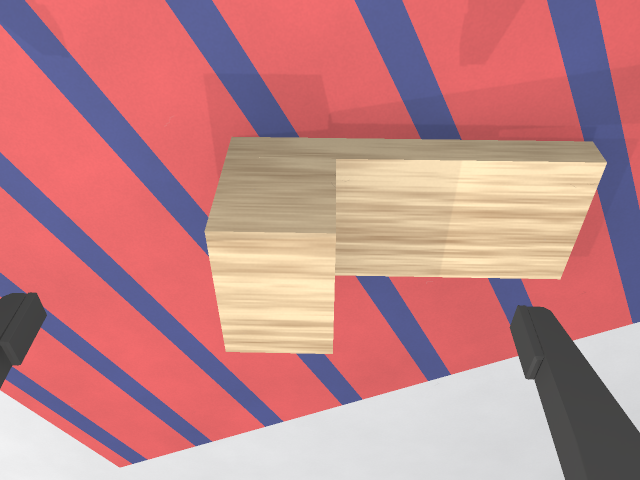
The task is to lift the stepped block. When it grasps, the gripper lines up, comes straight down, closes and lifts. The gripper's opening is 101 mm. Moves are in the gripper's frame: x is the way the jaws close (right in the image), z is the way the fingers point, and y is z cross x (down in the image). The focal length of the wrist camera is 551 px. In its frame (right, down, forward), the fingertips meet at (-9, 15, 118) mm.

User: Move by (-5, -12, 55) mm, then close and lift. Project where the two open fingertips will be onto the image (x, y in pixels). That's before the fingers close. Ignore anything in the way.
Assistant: (91, 124) and (455, 133)

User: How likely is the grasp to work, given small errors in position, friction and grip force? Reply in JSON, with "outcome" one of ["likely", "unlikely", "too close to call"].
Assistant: {"outcome": "unlikely"}
